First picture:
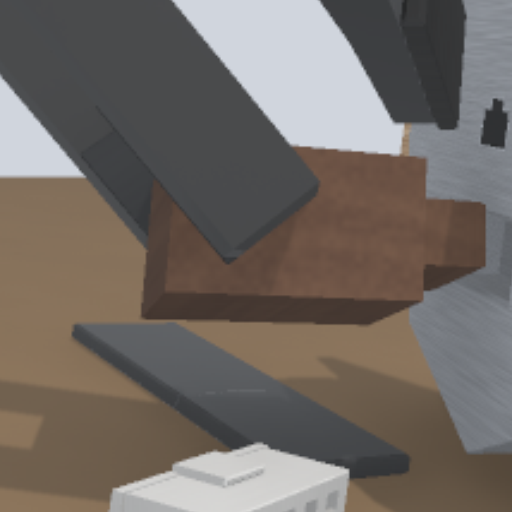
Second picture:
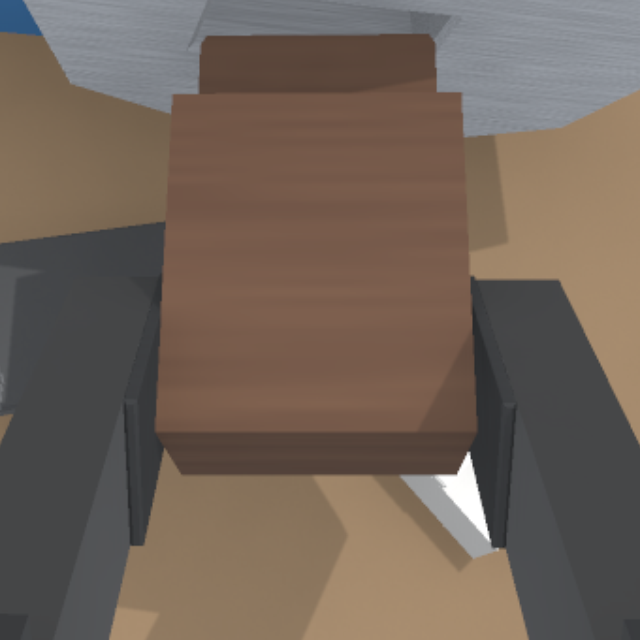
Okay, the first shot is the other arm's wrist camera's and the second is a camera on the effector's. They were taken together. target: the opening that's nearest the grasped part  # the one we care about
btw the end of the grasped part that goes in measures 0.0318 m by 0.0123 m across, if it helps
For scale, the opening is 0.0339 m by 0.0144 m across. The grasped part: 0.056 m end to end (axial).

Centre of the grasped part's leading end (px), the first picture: (459, 249)
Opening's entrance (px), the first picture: (477, 249)
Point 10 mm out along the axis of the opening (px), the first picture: (430, 246)
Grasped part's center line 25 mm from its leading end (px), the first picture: (333, 241)
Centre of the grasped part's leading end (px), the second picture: (318, 56)
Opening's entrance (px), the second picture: (323, 34)
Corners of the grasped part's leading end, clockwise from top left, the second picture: (206, 35), (428, 33), (423, 75), (214, 77)
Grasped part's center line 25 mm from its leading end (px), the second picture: (317, 221)
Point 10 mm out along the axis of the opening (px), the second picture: (328, 96)
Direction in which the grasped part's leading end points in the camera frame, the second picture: [0.01, -0.93, 0.38]
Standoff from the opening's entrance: 3.5 mm
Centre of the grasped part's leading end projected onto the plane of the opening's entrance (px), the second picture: (316, 34)
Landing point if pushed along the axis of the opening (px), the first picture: (475, 250)

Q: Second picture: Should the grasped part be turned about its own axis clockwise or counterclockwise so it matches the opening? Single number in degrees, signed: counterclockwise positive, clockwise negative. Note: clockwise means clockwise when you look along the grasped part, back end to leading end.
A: -18

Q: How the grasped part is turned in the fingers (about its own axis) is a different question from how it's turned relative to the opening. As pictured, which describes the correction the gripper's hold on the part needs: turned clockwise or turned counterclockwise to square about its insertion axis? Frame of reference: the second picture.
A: It needs to be turned clockwise.

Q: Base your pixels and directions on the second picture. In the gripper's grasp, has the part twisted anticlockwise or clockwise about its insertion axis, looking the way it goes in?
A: Anticlockwise

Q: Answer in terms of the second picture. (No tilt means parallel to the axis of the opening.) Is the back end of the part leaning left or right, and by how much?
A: Left, 4°

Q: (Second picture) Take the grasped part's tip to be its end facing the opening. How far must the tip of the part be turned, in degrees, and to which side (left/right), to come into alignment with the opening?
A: 4 degrees, left

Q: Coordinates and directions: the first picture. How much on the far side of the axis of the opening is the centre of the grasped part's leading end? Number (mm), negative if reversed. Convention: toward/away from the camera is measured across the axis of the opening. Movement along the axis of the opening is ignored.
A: 0.9

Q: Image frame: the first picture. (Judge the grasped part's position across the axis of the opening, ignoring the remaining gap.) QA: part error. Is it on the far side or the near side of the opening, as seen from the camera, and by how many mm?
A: Far side, 0.9 mm
